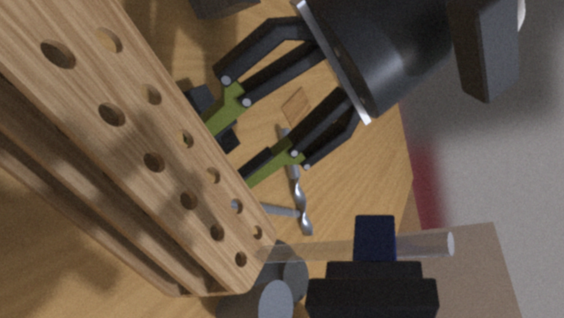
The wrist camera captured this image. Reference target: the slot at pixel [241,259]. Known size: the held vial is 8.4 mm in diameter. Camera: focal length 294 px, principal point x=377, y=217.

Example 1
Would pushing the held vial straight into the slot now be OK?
Not yet. Swing the held vial's tail end 2° up in the image and 12° farther from the camera, pivoting on its tip. Move the held vial 1.4 mm down in the image and 9.7 mm farther from the camera. Then push it straight in.
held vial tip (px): x=255, y=254
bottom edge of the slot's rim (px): x=241, y=267
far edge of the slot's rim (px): x=247, y=258
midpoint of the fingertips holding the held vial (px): x=375, y=239
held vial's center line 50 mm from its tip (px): x=333, y=250
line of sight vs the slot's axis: 48°
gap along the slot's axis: 17.7 mm
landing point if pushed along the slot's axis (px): x=227, y=258
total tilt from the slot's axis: 12°
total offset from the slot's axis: 9.8 mm
